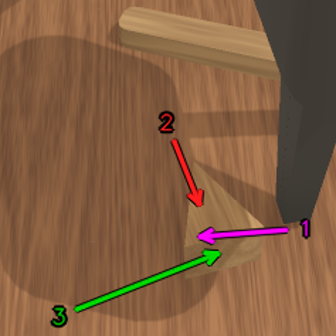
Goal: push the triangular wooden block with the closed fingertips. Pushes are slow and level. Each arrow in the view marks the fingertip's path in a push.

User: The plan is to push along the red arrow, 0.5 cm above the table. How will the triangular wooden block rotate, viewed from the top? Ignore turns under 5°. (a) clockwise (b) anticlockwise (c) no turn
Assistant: c
